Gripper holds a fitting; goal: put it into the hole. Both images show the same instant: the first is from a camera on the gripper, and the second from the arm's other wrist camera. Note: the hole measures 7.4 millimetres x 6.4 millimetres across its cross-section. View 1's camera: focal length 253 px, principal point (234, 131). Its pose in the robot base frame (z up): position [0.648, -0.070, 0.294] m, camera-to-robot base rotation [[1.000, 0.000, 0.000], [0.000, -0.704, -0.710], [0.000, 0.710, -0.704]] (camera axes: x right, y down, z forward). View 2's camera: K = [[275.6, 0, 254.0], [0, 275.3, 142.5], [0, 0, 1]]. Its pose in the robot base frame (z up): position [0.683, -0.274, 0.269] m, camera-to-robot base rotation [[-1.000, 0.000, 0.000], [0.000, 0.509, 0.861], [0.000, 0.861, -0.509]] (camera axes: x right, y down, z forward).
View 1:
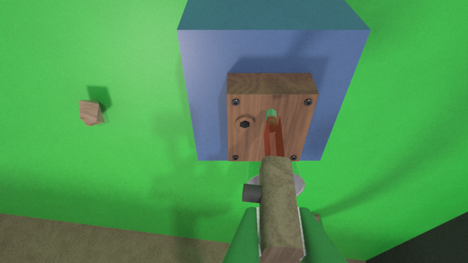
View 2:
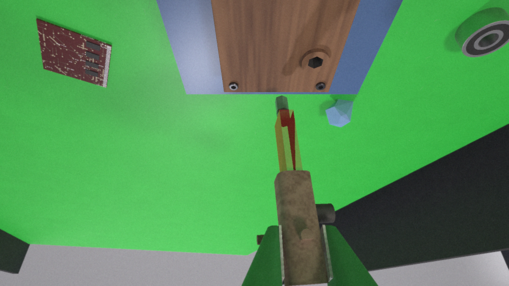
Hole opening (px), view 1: (244, 124)
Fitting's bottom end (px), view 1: (270, 112)
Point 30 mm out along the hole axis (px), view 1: (246, 160)
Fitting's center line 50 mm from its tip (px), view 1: (275, 182)
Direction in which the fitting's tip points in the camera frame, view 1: [0.06, -0.68, 0.73]
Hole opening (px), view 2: (315, 62)
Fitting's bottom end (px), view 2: (281, 99)
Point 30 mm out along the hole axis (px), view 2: (323, 116)
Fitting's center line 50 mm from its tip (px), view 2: (294, 197)
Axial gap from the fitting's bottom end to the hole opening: 7.3 mm
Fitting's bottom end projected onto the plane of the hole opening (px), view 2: (280, 87)
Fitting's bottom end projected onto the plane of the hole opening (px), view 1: (269, 104)
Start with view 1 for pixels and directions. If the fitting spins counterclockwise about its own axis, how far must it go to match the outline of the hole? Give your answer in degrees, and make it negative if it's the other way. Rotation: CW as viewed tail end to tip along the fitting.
5
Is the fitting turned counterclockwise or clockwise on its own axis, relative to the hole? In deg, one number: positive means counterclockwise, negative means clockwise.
-5
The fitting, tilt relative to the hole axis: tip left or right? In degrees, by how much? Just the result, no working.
Right, 3°
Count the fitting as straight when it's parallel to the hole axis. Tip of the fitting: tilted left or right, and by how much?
Right by 3°
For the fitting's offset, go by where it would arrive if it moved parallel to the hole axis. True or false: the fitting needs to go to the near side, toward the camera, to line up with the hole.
False
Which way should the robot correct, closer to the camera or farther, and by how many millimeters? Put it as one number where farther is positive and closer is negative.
+14.7 mm
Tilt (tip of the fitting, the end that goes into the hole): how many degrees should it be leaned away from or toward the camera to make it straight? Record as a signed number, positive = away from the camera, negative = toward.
-3°
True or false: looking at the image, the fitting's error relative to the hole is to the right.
True
